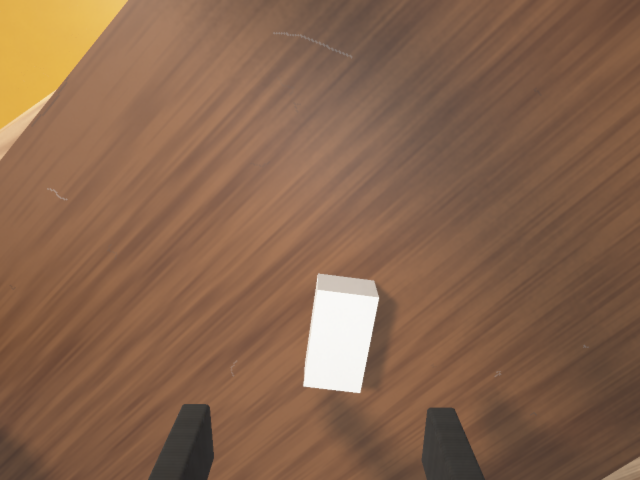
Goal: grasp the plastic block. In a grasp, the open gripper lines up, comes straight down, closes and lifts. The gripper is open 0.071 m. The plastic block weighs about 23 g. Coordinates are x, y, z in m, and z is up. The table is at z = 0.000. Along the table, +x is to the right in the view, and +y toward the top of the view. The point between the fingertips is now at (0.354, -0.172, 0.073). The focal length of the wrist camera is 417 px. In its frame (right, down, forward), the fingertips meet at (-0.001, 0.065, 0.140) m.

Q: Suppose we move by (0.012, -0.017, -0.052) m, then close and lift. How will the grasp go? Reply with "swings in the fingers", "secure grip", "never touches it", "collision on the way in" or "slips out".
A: never touches it

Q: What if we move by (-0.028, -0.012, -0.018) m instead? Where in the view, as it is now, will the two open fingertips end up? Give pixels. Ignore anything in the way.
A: (154, 422) and (337, 424)

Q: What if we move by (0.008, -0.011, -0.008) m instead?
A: (242, 439) and (438, 442)

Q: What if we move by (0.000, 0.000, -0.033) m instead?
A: (232, 371) and (405, 373)
